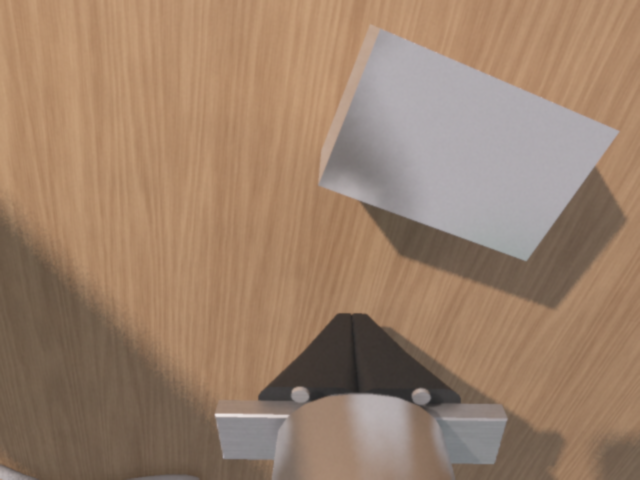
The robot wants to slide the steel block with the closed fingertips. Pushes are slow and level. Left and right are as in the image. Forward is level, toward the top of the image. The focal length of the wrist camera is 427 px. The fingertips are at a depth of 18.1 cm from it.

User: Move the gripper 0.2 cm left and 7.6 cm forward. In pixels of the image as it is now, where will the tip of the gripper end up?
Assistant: [353, 137]

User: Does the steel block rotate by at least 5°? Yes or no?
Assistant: Yes

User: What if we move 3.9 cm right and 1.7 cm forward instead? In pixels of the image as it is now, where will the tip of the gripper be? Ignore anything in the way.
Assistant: [450, 284]

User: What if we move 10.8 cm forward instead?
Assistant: [364, 33]

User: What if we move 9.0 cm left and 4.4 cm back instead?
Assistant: [160, 386]

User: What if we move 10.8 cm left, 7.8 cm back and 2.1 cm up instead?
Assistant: [119, 471]
